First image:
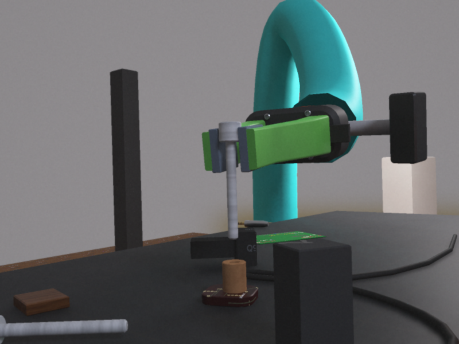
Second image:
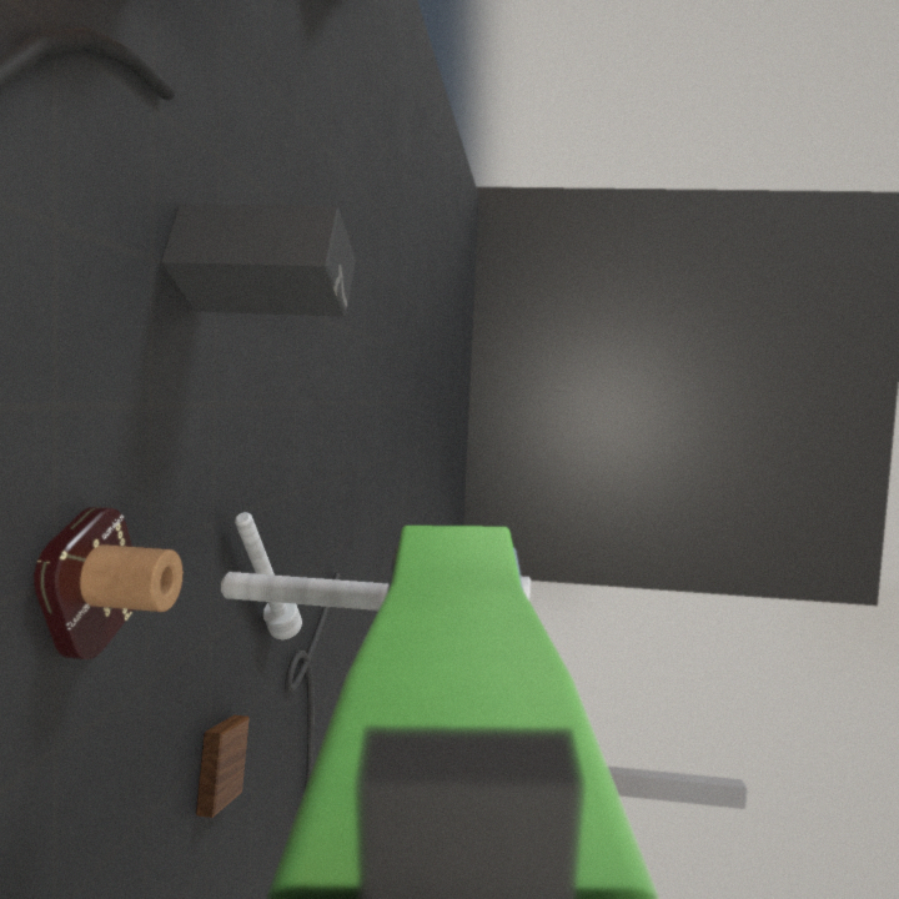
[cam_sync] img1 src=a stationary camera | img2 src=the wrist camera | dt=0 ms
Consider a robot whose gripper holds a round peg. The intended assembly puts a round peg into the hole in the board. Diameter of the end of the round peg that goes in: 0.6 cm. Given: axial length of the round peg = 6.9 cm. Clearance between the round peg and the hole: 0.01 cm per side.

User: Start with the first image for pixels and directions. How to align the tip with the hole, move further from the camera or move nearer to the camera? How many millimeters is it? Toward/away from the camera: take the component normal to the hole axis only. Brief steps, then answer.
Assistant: The first image: tip at (233, 239), hole at (233, 261)
The second image: tip at (224, 584), hole at (168, 580)
Let g be the gap along the axis, d the offset away from the first image's camera, and s the offset to the right in the first image
s ≈ 0.0 mm
In the first image it looks 13.2 mm out along the axis: 0.98 g + 0.2 d = 13.2
In the second image it looks 0.0 mm across the axis (down is positive): 0.83 d - 0.56 s = 0.0
Solving: g = 13.5 mm, d = 0.0 mm
Answer: 0.0 mm

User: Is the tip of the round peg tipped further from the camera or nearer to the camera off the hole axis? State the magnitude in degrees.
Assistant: 0 degrees

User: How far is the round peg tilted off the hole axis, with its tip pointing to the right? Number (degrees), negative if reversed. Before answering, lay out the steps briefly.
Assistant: Tip at (233, 239)
50 mm back along its center line: (230, 155)
If it were straight, that would be at (230, 155)
The difference has a component of 0.1 px to the left
At about 1.68 px/mm, that's 0.1 / 1.68 = 0.1 mm
Its rear end leans asin(0.1 / 50) = 0° that way
Answer: 0

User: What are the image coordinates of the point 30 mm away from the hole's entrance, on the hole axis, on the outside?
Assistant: (232, 211)

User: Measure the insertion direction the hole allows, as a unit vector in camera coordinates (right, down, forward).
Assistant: [0.03, 1.00, 0.00]

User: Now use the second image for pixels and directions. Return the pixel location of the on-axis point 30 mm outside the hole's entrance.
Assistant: (294, 590)

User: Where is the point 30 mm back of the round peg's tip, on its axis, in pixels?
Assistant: (352, 594)

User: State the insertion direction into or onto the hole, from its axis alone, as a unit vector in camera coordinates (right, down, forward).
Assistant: [-0.99, -0.05, 0.11]

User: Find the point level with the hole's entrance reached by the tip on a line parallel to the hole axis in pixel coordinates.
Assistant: (168, 580)

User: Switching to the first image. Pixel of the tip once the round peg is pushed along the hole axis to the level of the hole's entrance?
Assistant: (233, 261)

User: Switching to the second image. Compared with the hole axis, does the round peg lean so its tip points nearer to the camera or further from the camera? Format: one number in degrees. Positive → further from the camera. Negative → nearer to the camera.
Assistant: 0
